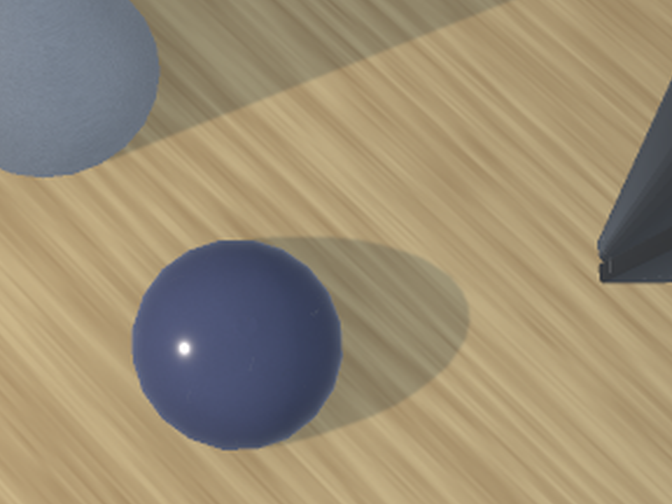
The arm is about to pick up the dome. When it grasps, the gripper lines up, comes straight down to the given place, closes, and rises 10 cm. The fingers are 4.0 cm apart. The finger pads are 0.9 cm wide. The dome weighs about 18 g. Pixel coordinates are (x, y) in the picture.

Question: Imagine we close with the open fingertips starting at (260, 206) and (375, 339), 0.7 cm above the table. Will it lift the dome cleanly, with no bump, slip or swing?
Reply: No
